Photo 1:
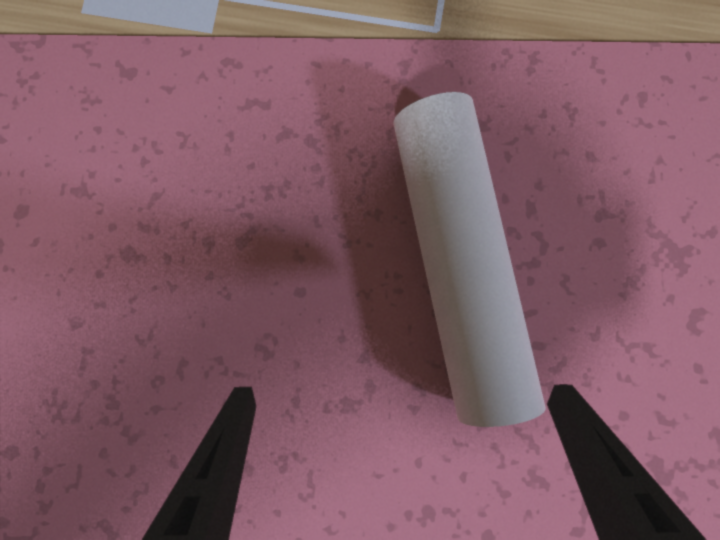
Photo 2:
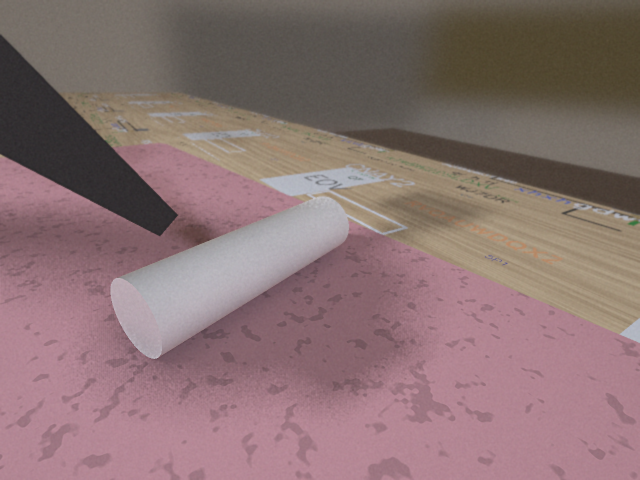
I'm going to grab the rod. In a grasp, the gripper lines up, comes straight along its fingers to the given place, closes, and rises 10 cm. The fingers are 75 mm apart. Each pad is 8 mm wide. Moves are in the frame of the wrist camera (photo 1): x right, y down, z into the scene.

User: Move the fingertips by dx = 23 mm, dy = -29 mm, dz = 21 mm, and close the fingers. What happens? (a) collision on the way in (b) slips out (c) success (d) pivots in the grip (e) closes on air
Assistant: b
